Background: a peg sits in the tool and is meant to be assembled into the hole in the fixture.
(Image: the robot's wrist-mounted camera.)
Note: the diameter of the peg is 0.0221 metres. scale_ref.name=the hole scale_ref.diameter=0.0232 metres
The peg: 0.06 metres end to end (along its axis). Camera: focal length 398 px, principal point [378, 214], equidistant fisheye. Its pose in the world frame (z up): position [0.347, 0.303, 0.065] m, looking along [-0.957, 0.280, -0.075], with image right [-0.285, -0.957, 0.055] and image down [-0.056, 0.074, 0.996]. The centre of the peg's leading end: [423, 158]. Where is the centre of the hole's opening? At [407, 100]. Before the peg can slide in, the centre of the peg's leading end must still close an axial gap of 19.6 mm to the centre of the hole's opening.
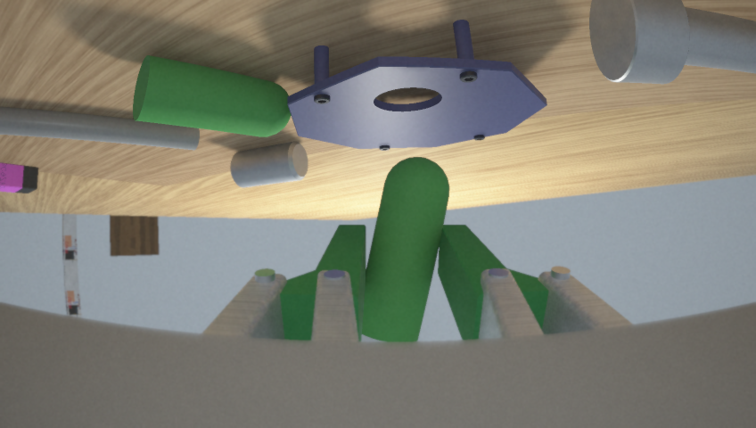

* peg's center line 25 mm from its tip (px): [408, 231]
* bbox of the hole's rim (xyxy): [373, 87, 442, 111]
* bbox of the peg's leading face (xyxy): [416, 156, 429, 160]
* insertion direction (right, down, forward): [-0.06, -1.00, 0.07]
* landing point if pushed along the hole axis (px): [418, 103]
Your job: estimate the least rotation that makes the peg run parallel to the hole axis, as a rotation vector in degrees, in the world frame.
[15, -2, 0]
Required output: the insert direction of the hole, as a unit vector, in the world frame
[0.00, 0.00, -1.00]
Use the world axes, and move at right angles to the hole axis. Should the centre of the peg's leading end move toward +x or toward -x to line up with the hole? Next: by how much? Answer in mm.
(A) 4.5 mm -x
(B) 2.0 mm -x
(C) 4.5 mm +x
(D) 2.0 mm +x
C
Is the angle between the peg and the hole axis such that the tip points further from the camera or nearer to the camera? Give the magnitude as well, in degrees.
0.7° nearer
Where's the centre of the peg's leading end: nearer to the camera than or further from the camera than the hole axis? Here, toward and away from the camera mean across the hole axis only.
further
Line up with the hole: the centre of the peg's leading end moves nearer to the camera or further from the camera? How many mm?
4.0 mm nearer
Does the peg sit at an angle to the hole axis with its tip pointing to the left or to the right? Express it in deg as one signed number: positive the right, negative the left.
15.3
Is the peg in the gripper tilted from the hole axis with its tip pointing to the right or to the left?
right
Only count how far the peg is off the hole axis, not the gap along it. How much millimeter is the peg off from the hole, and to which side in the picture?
3.6 mm to the right
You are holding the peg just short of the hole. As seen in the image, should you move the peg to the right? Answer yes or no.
No
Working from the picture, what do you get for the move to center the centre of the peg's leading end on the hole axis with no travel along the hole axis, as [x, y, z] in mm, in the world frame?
[4.5, 2.8, 0.0]
